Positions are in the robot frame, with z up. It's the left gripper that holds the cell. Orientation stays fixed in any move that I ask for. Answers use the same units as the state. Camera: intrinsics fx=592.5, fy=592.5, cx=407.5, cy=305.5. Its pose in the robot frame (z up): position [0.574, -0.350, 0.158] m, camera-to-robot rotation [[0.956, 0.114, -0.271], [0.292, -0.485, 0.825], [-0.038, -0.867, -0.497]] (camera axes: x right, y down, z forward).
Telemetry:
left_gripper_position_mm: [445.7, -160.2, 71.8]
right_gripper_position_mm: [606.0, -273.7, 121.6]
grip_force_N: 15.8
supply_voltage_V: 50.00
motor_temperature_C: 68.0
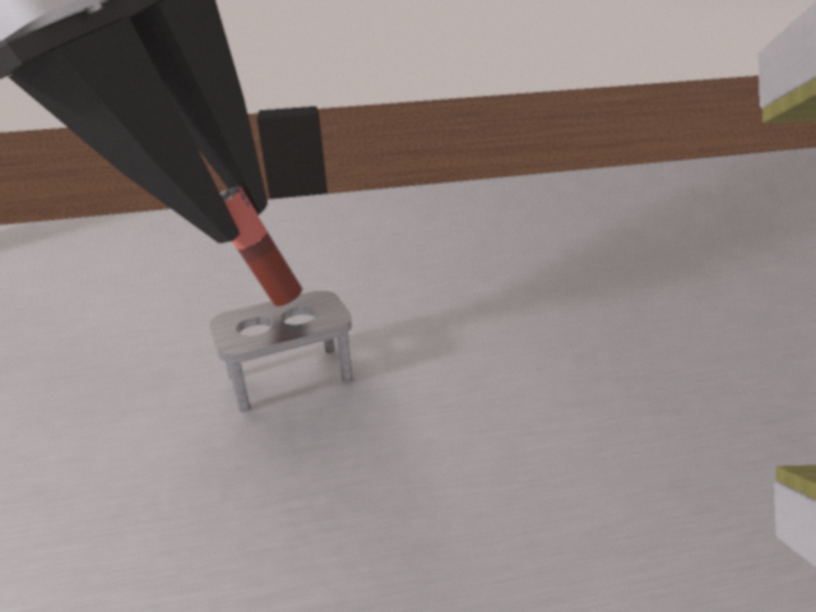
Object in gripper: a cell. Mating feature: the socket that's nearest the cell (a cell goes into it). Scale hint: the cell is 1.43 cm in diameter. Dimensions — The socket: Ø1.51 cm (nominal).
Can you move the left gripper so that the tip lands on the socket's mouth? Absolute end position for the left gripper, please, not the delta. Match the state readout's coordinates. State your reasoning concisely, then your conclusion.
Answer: Now at [445.7, -160.2, 71.8]
Move by [5.0, -2.6, -7.1]
x: 445.7 + 5.0 = 450.7
y: -160.2 - 2.6 = -162.8
z: 71.8 - 7.1 = 64.7
Final answer: [450.7, -162.8, 64.7]
